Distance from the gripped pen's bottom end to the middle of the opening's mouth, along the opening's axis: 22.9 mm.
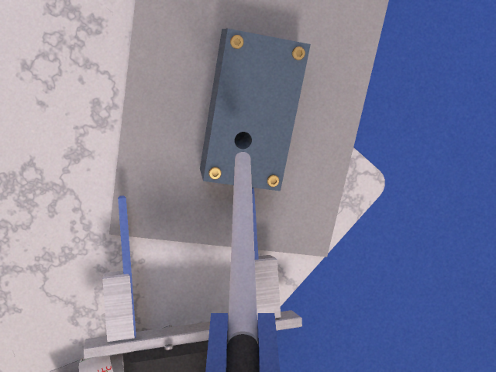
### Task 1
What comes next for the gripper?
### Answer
Tilt the gripped pen's rear end 9° to the right and 7° toward the top of the picture, pivoting on its leading end. Shift the gripped pen 4 mm to the right and 1 mm toward the top of the picture. Then push it straight in.
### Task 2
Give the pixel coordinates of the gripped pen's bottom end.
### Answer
(242, 152)
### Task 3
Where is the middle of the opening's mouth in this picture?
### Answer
(243, 140)
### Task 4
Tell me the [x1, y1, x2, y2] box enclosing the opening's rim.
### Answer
[234, 131, 251, 149]
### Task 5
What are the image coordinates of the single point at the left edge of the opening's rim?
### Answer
(234, 140)
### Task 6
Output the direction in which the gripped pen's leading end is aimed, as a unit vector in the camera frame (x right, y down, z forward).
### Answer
[0.00, -0.41, 0.91]
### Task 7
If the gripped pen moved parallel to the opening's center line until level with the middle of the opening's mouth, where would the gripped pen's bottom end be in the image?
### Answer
(236, 142)
